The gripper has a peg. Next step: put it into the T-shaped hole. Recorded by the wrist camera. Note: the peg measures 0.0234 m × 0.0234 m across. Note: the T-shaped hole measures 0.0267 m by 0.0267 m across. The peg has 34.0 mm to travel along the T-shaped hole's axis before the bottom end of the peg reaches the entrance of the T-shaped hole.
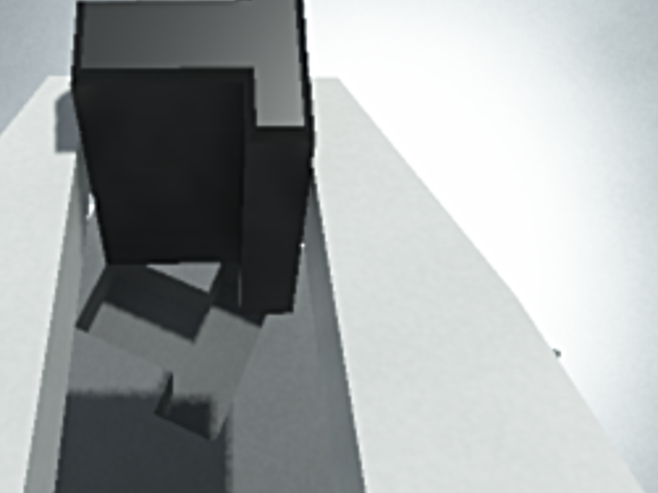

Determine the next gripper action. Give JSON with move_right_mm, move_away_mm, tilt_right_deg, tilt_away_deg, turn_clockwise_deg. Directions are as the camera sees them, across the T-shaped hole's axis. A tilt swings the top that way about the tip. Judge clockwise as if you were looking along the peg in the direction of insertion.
{"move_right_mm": -4.2, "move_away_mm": -0.2, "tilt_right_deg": 1, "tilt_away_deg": -2, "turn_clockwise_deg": 24}

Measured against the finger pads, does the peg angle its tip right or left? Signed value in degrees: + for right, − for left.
1
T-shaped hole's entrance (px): (170, 322)
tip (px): (197, 230)
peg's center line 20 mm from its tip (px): (194, 155)
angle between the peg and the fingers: 66°
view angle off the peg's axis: 25°
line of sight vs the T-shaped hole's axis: 19°
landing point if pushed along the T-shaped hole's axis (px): (197, 320)
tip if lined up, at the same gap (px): (165, 232)
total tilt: 2°
